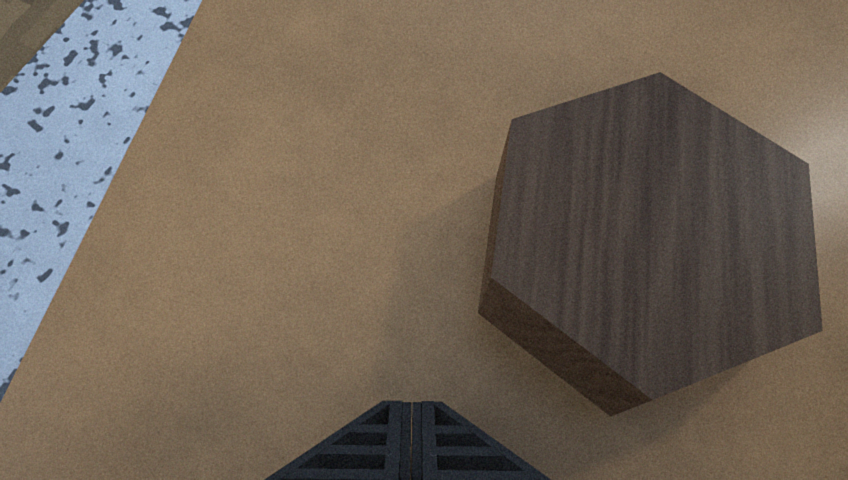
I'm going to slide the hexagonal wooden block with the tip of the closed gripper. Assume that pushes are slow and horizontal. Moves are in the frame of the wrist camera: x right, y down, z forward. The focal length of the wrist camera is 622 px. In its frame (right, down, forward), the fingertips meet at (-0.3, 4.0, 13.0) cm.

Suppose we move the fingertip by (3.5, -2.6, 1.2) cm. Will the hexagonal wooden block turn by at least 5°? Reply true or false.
false

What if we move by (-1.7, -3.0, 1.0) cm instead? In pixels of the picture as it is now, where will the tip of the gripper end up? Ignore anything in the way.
(336, 287)

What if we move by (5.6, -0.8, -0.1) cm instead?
(678, 396)
